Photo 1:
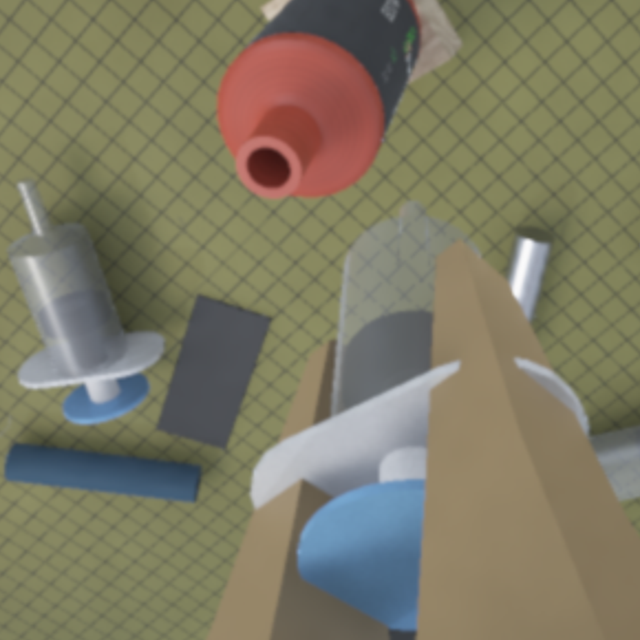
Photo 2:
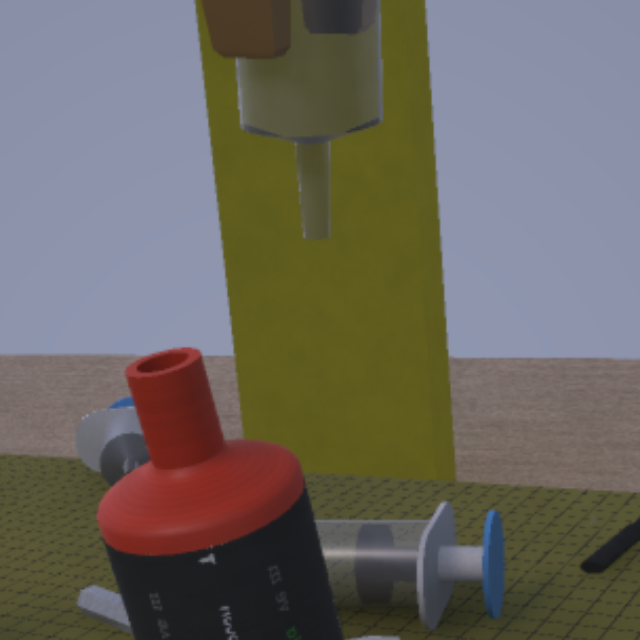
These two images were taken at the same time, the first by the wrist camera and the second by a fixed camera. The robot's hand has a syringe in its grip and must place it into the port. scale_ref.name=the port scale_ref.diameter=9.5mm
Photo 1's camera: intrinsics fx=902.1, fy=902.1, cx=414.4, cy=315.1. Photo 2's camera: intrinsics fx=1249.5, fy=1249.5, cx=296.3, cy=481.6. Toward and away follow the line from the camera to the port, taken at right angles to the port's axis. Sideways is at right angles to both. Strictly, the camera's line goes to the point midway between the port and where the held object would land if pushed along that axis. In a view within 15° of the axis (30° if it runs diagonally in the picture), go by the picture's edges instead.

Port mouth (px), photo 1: (268, 168)
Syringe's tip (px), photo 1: (413, 211)
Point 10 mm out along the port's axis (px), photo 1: (254, 189)
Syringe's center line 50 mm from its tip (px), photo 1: (414, 399)
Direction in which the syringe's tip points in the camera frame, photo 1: [-0.01, -0.64, 0.77]
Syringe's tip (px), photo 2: (317, 236)
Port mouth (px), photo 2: (162, 362)
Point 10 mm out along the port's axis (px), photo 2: (147, 308)
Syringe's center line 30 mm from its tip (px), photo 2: (308, 57)
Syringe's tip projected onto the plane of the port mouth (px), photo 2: (333, 310)
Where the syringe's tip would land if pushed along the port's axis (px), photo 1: (423, 179)
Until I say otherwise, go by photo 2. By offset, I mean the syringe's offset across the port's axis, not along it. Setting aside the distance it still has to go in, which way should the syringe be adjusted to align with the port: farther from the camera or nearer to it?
Nearer
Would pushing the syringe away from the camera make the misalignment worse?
Yes
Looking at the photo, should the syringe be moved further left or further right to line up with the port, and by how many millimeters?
Further left, 32 mm
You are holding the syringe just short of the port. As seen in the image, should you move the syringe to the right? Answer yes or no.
No
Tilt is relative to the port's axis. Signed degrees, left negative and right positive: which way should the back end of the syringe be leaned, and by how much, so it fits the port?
-9°
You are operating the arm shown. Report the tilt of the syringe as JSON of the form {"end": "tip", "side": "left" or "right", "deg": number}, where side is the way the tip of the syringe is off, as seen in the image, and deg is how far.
{"end": "tip", "side": "left", "deg": 9}
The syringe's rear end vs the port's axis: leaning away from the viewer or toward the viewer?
Toward
